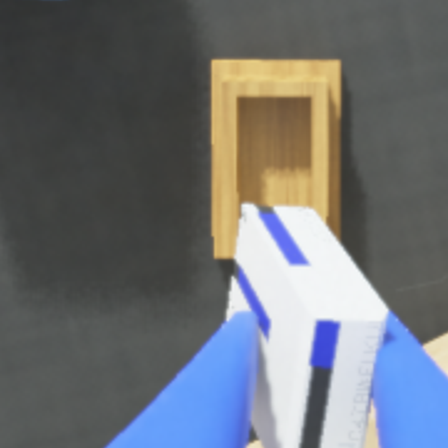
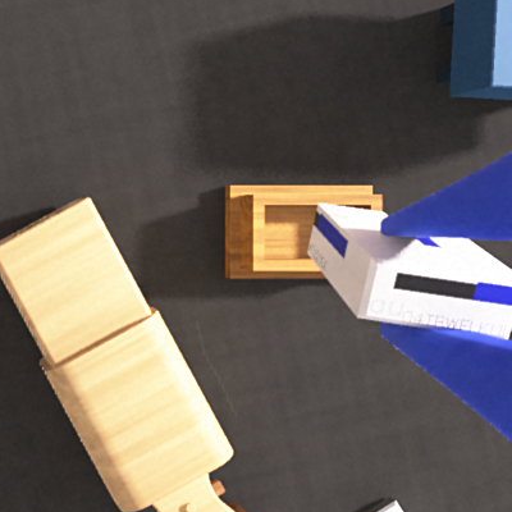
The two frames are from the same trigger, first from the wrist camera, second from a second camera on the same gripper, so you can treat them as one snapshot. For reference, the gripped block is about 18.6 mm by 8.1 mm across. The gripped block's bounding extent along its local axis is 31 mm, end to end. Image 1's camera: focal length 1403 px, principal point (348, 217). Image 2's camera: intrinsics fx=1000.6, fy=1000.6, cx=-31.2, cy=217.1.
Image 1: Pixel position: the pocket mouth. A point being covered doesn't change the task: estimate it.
(274, 170)
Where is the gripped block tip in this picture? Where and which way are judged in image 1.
(265, 280)
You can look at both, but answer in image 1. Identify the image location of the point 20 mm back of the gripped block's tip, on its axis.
(306, 351)
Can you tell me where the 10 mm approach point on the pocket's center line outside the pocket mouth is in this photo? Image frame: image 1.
(272, 182)
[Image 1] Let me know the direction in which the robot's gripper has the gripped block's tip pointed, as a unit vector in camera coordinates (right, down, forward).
[-0.26, -0.33, 0.91]
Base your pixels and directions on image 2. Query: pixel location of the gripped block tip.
(372, 235)
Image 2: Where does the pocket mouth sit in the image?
(317, 232)
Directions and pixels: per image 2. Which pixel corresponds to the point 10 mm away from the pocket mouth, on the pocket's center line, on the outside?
(338, 233)
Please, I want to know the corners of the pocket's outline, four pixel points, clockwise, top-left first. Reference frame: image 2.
(264, 204), (371, 204), (371, 259), (264, 260)
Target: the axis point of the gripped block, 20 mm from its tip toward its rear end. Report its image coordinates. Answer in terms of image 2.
(412, 273)
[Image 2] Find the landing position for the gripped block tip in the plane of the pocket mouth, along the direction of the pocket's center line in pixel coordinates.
(284, 232)
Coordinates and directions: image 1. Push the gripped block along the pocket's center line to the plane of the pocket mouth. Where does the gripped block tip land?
(274, 216)
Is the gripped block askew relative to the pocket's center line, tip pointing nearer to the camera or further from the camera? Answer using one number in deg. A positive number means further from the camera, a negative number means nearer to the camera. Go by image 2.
8.2
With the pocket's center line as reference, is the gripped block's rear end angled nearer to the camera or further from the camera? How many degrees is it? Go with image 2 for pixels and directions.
8.2° nearer
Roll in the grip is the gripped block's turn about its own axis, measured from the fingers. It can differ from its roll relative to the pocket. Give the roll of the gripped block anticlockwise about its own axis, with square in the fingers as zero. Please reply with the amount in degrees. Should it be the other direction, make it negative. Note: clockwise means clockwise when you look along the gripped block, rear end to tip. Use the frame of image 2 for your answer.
-8.6
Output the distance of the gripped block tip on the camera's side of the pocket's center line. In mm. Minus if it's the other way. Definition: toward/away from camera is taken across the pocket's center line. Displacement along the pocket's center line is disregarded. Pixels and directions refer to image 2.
6.7
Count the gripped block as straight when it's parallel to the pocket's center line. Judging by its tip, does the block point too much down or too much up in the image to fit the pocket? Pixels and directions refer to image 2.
up
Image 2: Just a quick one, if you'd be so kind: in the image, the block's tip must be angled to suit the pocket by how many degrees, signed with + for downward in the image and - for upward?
+14.3°
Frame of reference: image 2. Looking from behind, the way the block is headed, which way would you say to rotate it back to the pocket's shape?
Counterclockwise.
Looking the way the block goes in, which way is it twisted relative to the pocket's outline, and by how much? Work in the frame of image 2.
Clockwise, 7.5°
